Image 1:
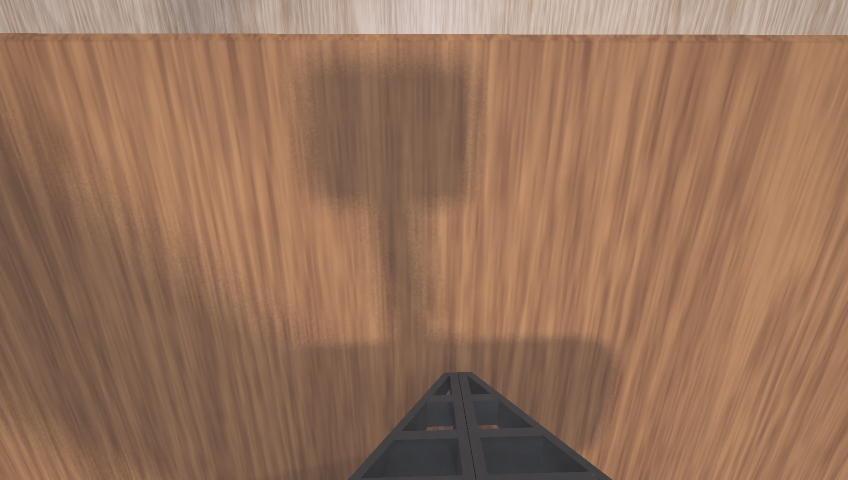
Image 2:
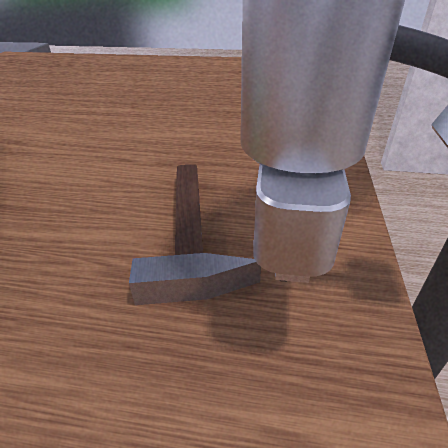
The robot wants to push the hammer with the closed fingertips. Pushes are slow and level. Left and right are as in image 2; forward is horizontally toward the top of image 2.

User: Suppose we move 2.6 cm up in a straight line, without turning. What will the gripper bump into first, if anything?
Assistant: Nothing
